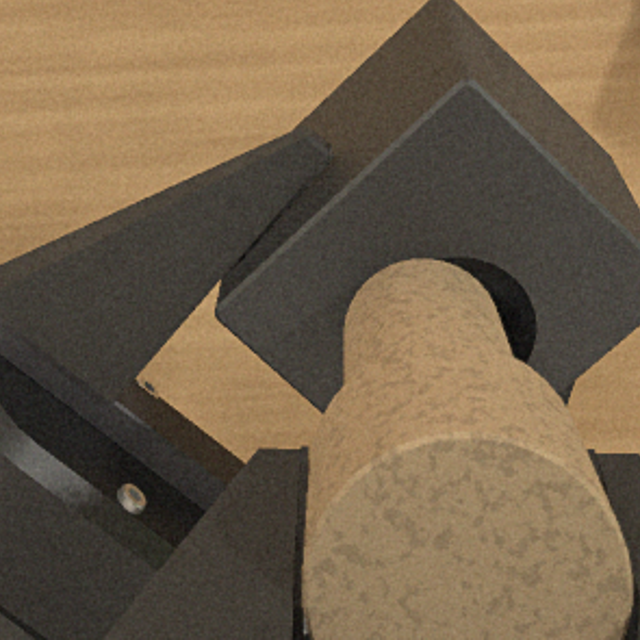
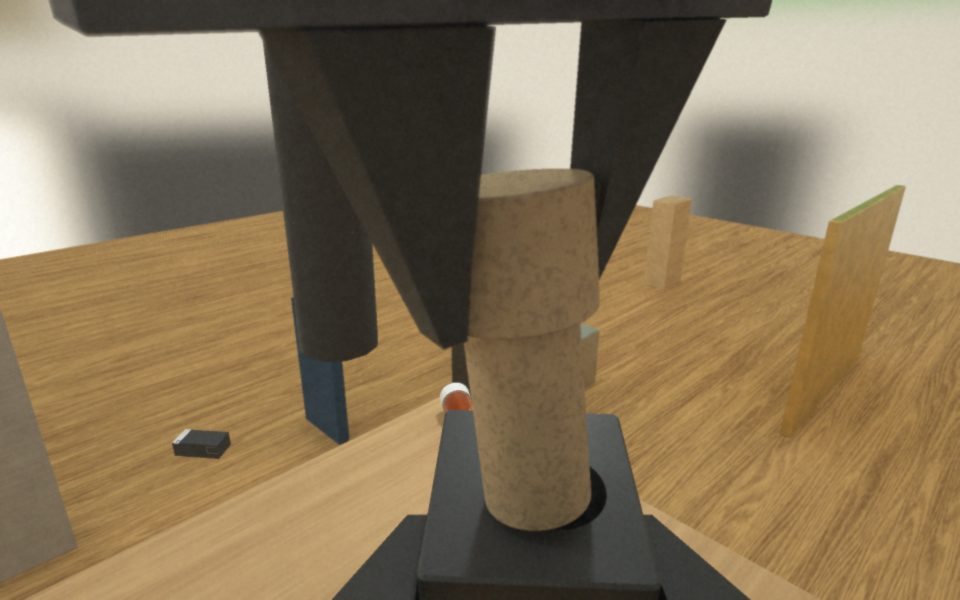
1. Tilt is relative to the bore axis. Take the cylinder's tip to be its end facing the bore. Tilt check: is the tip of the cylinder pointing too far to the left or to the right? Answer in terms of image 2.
right

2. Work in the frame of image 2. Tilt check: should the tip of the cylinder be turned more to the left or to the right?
left

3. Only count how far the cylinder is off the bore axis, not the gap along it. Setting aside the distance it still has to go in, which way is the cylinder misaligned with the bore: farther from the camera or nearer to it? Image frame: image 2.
Nearer

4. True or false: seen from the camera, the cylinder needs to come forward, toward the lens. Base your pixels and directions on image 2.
False

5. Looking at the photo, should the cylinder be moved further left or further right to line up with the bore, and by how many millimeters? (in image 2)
Further right, 3.7 mm

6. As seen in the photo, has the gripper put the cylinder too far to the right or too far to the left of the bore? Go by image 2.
It has put it too far to the left.

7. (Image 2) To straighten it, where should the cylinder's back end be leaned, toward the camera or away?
It should be leaned toward the camera.
